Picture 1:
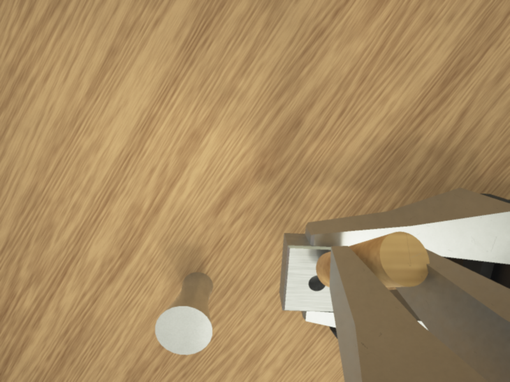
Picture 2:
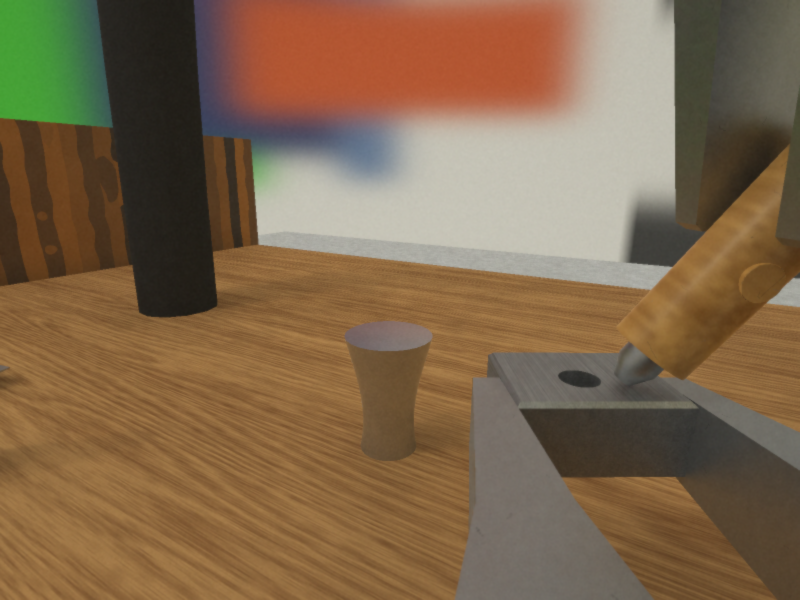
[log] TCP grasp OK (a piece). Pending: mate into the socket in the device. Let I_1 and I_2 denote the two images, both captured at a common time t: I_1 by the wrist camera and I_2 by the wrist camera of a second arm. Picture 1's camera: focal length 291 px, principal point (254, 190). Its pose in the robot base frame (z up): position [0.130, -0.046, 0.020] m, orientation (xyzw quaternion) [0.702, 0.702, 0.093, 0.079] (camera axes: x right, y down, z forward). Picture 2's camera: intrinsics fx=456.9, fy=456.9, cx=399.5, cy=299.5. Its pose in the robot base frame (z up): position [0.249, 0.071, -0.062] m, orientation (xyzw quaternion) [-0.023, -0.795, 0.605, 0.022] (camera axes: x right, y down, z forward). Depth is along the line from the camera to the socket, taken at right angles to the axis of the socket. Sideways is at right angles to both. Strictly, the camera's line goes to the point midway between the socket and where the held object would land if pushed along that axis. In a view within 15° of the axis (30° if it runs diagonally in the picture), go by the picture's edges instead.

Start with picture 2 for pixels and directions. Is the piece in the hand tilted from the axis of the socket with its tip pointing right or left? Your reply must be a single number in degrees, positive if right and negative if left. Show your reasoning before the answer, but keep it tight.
Tip at (621, 379)
30 mm back along its center line: (739, 262)
If it were straight, that would be at (643, 231)
The difference has a component of 102.9 px right
At about 6.34 px/mm, that's 102.9 / 6.34 = 16.2 mm
Its rear end leans asin(16.2 / 30) = 33° that way, so its tip points left
So: -33
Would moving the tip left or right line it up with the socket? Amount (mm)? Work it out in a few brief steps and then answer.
Tip at (621, 379), socket at (579, 378)
Gap along the axis ≈ 1.2 mm
Pushed straight in, it lands at (620, 384)
Its miss has a component of 42.0 px right
Scale that way ≈ 5.3 px/mm
Offset = 42.0 / 5.3 = 7.9 mm
So: 7.9 mm left
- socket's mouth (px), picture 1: (317, 283)
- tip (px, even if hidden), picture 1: (325, 270)
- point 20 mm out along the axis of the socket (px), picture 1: (328, 310)
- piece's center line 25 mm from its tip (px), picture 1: (351, 266)
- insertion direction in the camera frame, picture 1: [-0.02, -0.24, 0.97]
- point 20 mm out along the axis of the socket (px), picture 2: (590, 286)
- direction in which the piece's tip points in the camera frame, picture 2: [-0.55, 0.77, 0.33]
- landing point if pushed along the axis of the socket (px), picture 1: (325, 269)
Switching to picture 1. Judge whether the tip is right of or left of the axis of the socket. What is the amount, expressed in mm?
6.0 mm right
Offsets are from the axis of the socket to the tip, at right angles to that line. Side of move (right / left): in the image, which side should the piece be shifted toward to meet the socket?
Left
